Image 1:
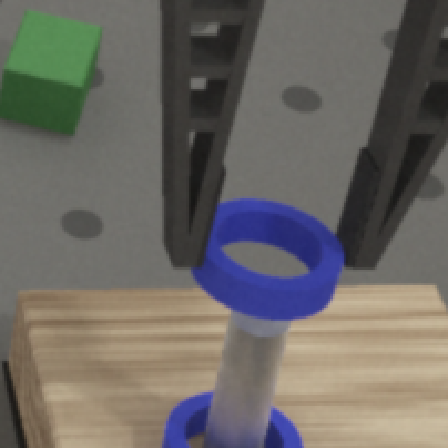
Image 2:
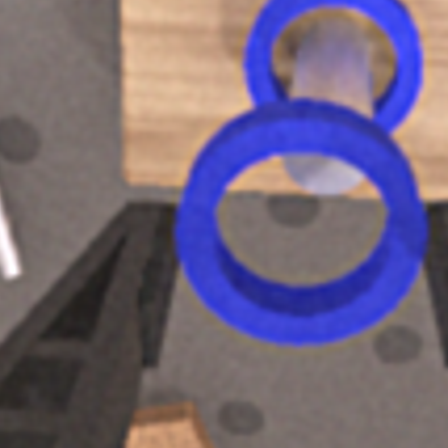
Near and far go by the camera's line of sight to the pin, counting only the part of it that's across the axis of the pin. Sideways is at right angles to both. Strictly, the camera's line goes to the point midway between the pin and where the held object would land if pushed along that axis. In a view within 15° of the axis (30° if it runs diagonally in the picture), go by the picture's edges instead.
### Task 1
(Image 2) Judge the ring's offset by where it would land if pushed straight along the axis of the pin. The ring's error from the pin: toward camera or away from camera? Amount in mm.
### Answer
Away from camera, 2 mm.
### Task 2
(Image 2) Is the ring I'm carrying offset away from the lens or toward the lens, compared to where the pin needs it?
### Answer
It's offset away from the lens.
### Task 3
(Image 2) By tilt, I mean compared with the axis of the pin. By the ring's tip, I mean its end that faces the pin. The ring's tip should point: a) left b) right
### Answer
b
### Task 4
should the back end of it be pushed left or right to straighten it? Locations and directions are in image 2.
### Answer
left
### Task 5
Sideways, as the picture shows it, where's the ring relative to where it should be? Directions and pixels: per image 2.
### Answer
Too far left
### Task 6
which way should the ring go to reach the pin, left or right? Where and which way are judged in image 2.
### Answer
right
